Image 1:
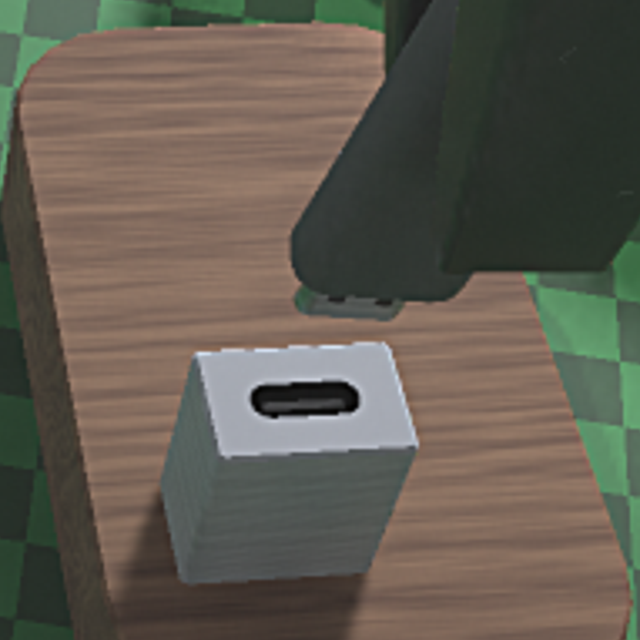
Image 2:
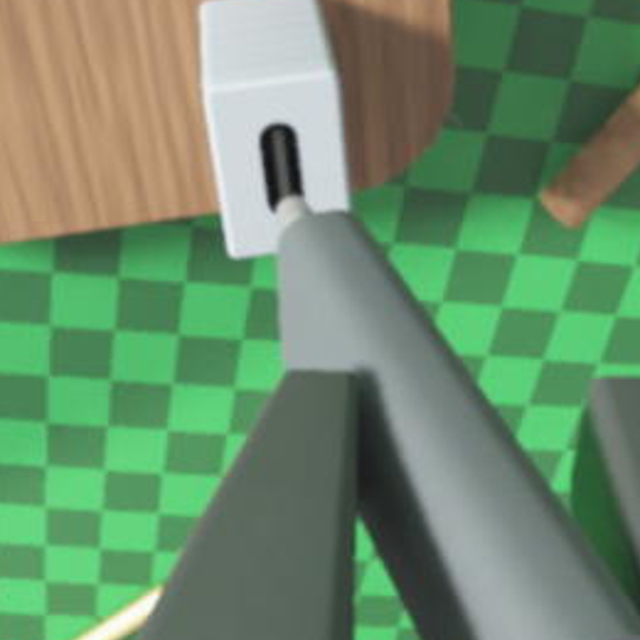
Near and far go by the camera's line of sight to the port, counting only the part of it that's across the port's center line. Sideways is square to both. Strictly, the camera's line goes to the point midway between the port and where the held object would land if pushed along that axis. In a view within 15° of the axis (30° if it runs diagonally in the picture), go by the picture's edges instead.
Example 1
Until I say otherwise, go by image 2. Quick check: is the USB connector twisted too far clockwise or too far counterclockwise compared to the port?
clockwise

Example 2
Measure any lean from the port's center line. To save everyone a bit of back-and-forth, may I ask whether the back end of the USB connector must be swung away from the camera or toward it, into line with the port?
Away

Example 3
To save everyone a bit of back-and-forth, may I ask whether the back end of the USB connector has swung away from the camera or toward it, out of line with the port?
Toward

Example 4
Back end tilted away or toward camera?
toward

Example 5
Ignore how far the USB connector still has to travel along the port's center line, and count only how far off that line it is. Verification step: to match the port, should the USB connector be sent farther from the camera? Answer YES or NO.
YES

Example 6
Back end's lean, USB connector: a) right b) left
a
